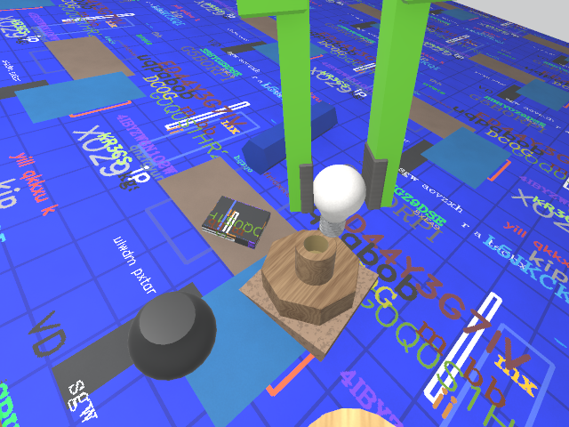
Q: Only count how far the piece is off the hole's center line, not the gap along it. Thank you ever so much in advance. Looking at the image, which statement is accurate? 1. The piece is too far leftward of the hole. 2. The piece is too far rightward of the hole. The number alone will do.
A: 2
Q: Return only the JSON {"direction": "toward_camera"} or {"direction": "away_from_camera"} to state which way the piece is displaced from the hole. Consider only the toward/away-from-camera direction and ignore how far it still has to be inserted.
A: {"direction": "away_from_camera"}
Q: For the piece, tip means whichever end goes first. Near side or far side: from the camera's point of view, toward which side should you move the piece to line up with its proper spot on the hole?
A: Near side
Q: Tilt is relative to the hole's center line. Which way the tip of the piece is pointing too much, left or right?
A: It points too much to the left.
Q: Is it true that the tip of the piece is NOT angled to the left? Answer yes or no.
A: no
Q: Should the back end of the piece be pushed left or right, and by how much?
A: Left, 2°
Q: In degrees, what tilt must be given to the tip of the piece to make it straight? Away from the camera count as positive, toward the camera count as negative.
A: -9°
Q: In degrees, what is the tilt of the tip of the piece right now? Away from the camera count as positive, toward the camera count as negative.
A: +9°
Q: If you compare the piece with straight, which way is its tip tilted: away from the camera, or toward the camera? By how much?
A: Away from the camera, 9 degrees
